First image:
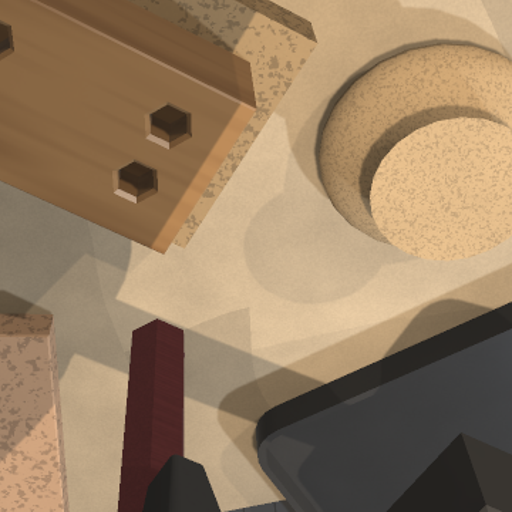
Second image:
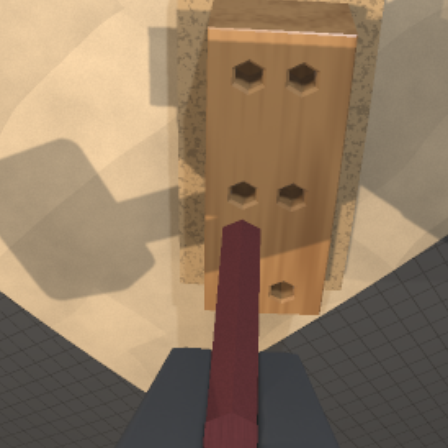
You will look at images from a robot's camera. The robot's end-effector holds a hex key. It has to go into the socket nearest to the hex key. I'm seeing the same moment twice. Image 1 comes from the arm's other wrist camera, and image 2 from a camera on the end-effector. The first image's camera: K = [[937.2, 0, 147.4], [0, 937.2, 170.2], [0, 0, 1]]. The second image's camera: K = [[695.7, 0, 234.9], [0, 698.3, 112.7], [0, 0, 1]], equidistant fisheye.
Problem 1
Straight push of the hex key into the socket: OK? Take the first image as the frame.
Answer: Yes. It's lined up and straight, so push it straight in.
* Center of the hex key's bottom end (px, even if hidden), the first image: (158, 339)
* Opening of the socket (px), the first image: (168, 125)
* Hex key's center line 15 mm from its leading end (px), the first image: (156, 403)
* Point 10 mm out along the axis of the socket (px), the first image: (167, 145)
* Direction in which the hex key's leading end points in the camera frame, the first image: [0.04, -0.48, 0.87]
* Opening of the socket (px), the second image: (248, 77)
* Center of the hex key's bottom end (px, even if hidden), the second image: (241, 234)
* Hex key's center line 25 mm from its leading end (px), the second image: (237, 313)
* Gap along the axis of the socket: 80.0 mm
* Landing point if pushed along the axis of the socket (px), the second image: (249, 77)
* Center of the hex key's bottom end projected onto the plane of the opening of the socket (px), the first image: (168, 125)
